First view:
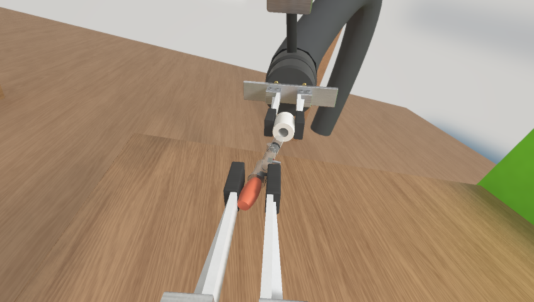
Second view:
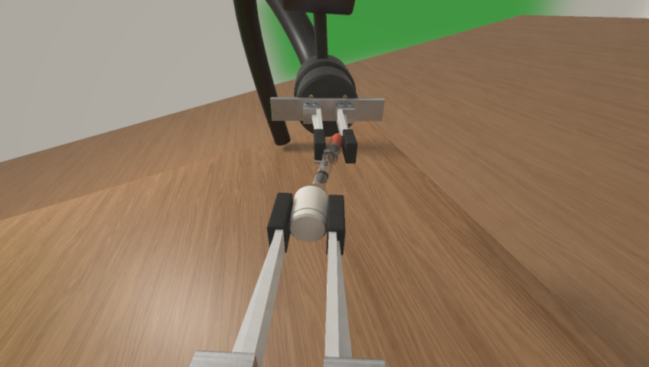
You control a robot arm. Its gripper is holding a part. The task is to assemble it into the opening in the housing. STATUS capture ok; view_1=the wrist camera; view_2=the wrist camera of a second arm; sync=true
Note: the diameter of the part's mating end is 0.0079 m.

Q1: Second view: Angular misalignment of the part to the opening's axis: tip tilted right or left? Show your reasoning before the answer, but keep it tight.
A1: Tip at x=317, y=188
50 mm back along its center line: x=332, y=151
If it were straight, that would be at x=321, y=149
The difference has a component of 11.5 px right
At about 1.35 px/mm, that's 11.5 / 1.35 = 8.5 mm
Its tail end leans asin(8.5 / 50) = 10° that way, so its tip points left
=> left
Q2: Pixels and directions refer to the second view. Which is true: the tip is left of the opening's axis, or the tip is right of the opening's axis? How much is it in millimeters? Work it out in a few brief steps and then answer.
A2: Tip at x=317, y=188, opening at x=311, y=199
Gap along the axis ≈ 11.5 mm
Pushed straight in, it lands at x=316, y=200
Its miss has a component of 4.8 px right
Scale that way ≈ 1.82 px/mm
Offset = 4.8 / 1.82 = 2.6 mm
=> right, 2.6 mm
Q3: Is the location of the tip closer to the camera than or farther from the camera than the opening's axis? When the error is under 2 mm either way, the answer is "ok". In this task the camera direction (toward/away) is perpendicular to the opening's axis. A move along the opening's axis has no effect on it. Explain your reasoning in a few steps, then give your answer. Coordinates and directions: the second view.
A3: The second view: tip at x=317, y=188, opening at x=311, y=199
The first view: tip at x=278, y=139, opening at x=283, y=132
Let g be the gap along the axis, d the offset away from the second view's camera, and s the offset to the right in the second view
s ≈ 2.6 mm
In the second view it looks 6.7 mm out along the axis: 0.61 g - 0.79 d + 0.01 s = 6.7
In the first view it looks 6.0 mm out along the axis: 0.47 g + 0.87 d + 0.13 s = 6.0
Solving: g = 11.4 mm, d = 0.4 mm
=> ok
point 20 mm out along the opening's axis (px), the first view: x=281, y=144
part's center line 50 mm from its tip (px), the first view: x=258, y=177
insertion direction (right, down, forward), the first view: [0.13, -0.54, 0.83]
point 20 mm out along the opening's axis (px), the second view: x=313, y=179
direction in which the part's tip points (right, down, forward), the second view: [-0.20, 0.54, -0.82]
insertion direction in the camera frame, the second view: [-0.03, 0.55, -0.83]
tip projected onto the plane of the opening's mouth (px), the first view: x=280, y=132
